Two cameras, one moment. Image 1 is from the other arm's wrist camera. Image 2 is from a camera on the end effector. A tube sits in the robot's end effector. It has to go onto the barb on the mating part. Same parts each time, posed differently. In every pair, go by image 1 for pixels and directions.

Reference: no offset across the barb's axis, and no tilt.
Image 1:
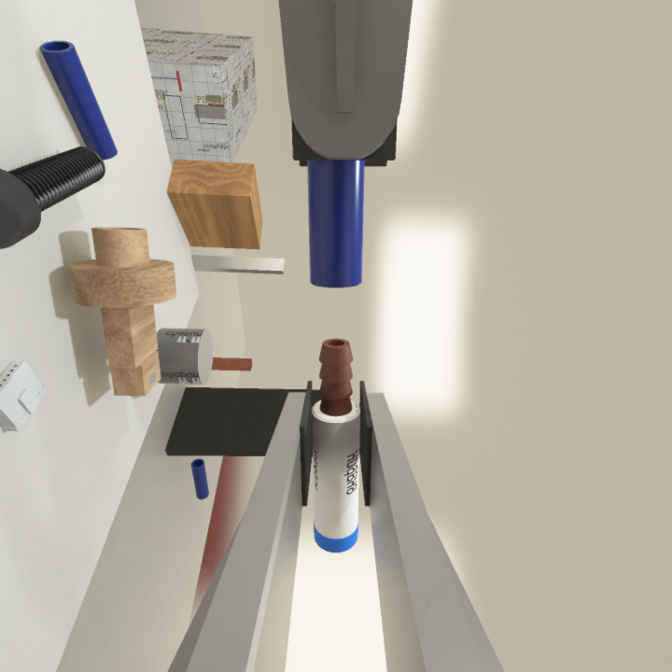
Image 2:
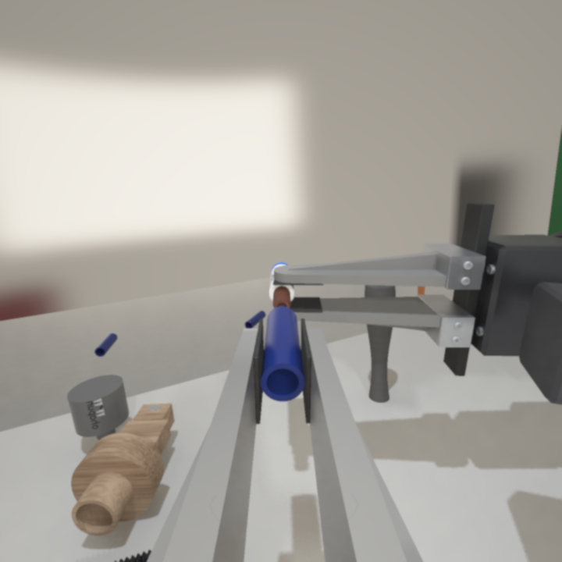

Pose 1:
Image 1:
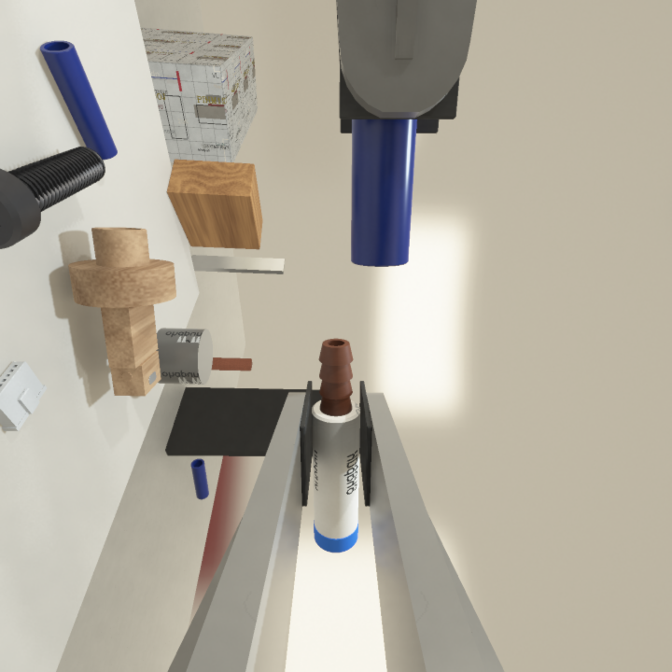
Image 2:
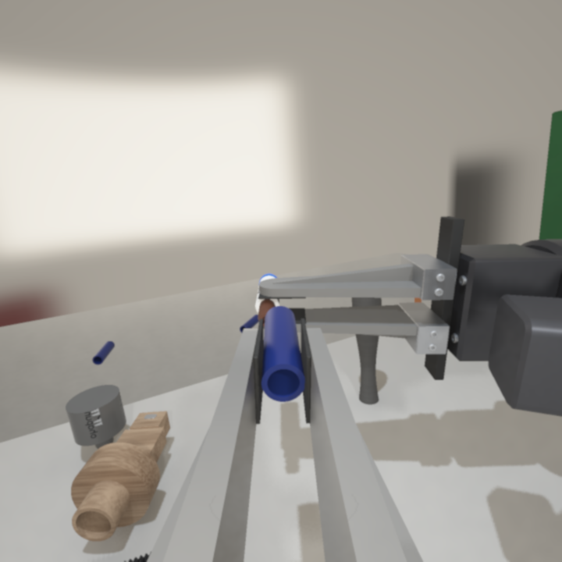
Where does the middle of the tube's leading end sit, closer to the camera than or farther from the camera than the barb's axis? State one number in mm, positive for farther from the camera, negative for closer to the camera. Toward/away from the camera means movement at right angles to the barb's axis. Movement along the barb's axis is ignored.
-7

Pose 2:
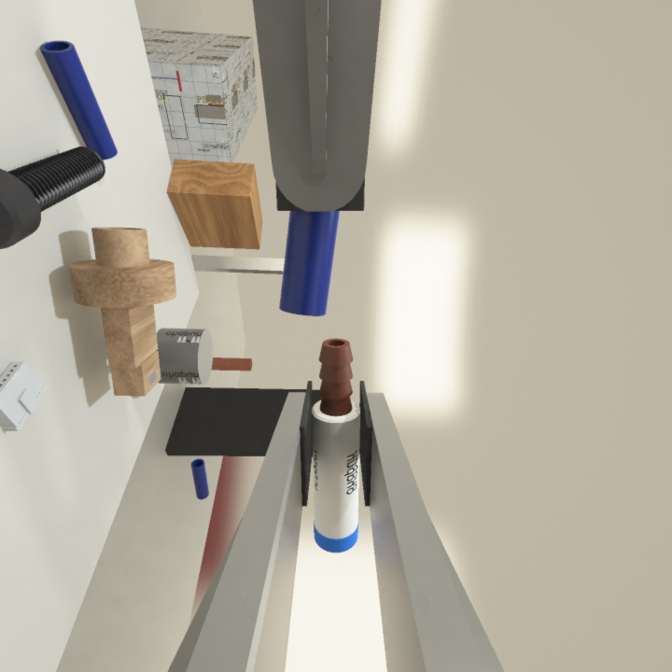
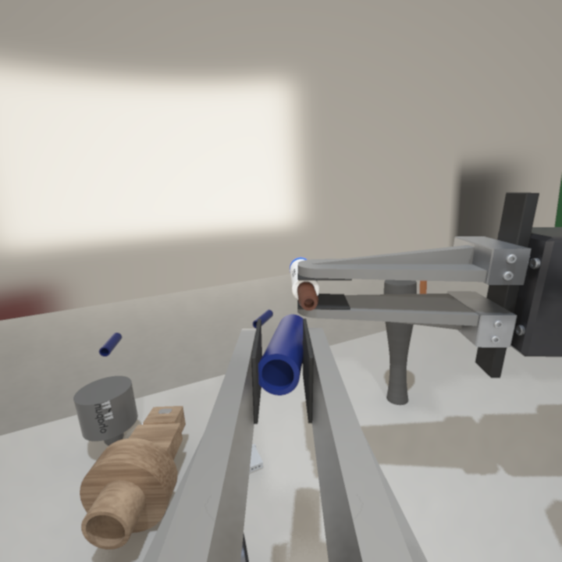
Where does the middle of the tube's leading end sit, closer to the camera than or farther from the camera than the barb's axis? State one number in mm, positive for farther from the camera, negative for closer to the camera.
8

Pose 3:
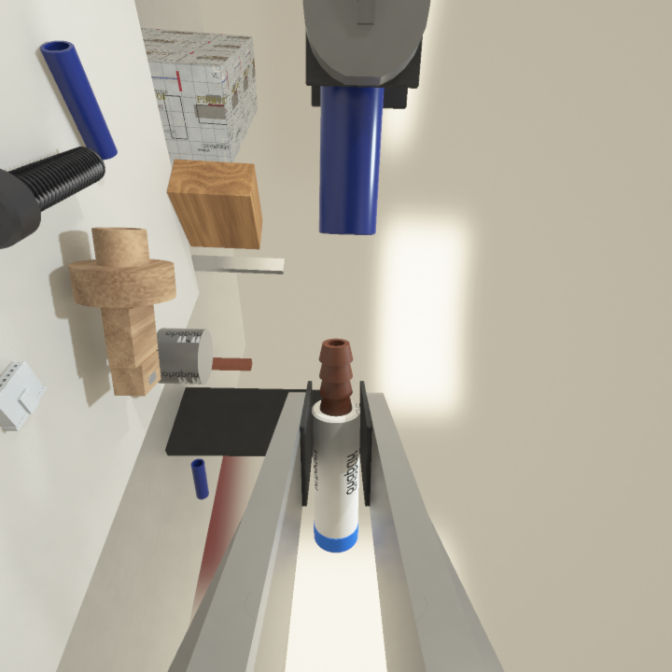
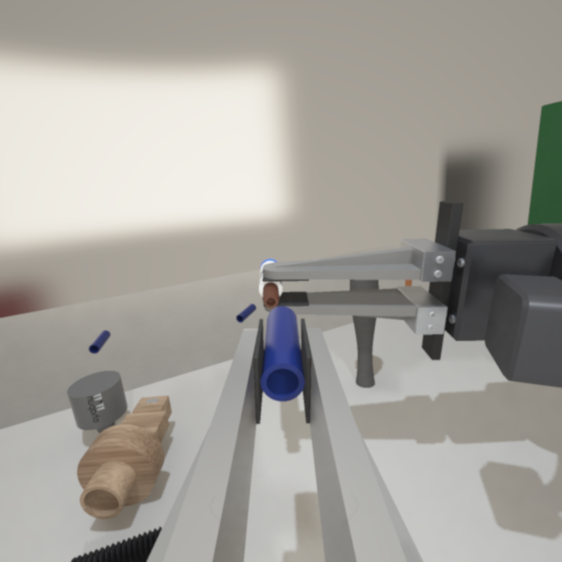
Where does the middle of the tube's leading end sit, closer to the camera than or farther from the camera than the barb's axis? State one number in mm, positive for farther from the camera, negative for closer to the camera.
-5

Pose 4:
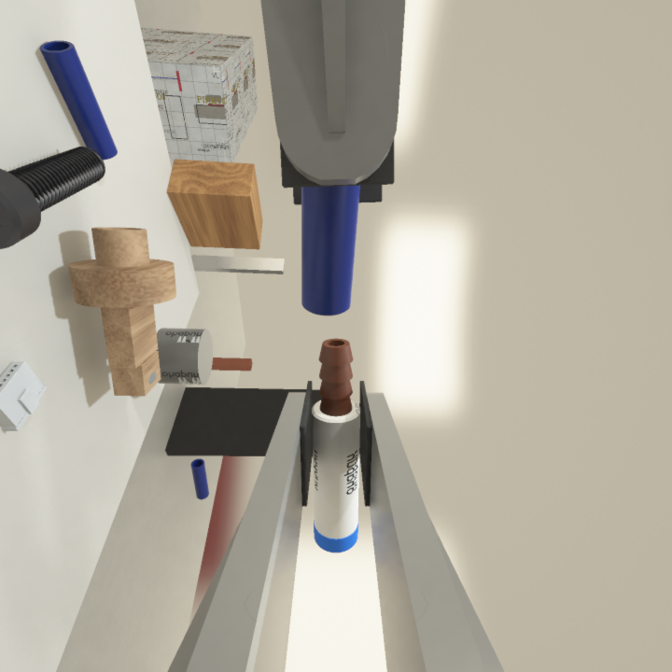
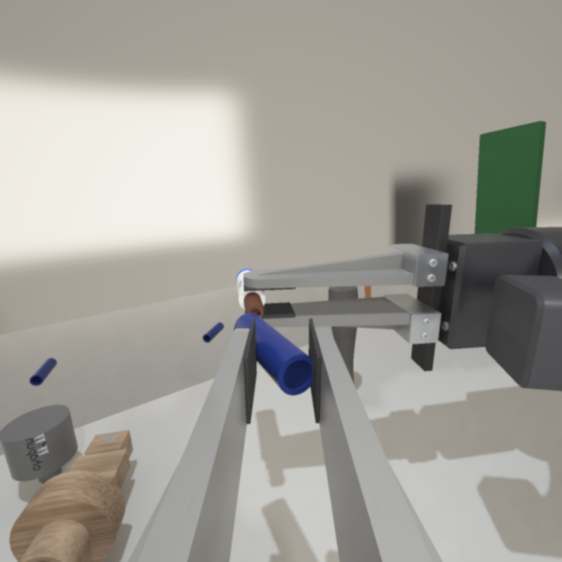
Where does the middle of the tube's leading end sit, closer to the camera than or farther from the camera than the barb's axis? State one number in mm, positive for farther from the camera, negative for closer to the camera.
4

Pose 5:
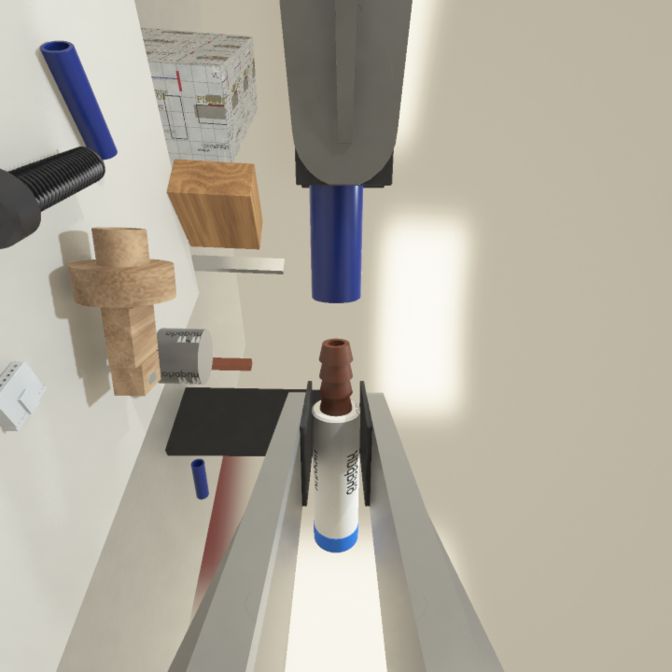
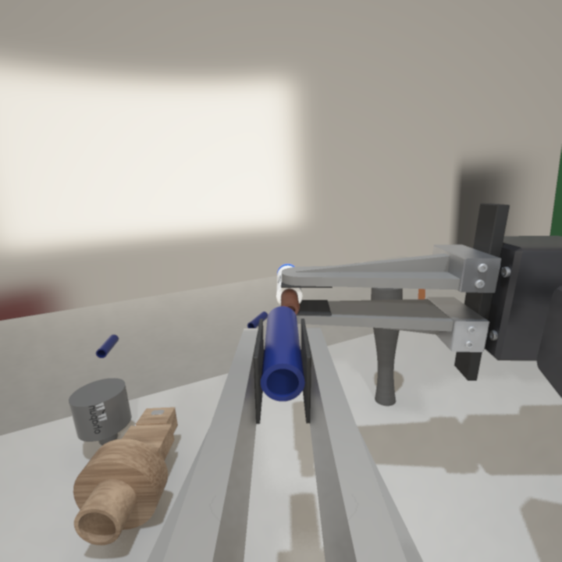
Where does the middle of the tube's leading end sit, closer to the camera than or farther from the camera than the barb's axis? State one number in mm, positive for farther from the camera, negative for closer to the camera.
4
